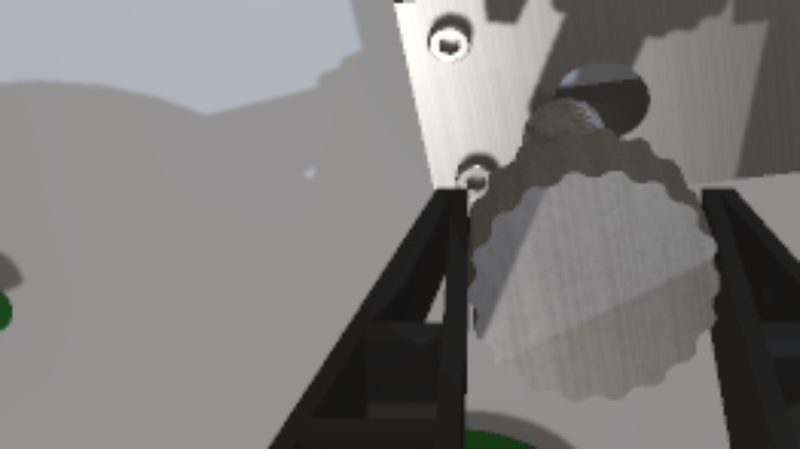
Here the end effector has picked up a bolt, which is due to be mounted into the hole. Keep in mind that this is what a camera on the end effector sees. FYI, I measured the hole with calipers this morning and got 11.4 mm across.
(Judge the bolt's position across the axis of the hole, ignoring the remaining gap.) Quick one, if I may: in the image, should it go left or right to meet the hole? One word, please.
right
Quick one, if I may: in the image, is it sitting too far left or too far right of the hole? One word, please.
left
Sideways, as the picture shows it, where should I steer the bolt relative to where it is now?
Further right
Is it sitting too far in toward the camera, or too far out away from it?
Too far out away from it
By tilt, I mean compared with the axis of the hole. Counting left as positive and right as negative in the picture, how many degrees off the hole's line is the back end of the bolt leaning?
-3.9°
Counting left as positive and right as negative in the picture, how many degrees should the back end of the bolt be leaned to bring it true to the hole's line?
3.9°
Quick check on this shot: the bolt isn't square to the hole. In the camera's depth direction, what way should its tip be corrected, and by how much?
Toward the camera, 12.0°
